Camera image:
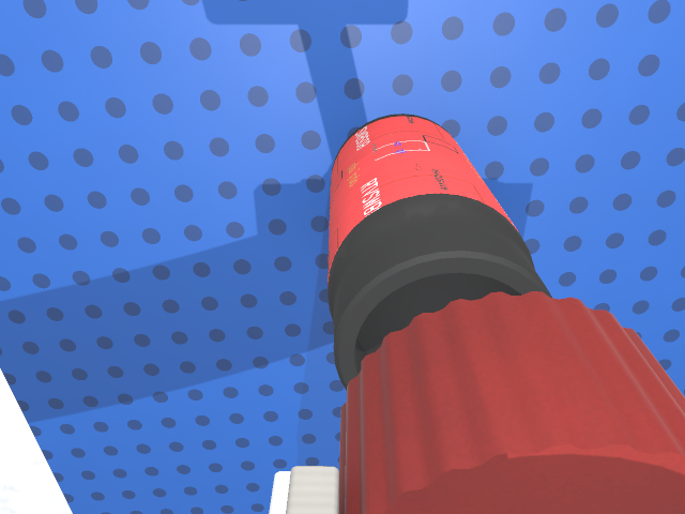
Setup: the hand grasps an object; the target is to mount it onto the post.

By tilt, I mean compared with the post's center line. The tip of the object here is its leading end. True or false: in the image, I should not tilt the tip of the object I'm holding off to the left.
False
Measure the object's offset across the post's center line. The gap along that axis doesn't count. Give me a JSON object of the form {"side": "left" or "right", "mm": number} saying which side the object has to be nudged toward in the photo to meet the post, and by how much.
{"side": "left", "mm": 5}
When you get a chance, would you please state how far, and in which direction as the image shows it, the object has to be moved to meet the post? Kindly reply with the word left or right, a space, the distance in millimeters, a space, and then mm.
left 5 mm
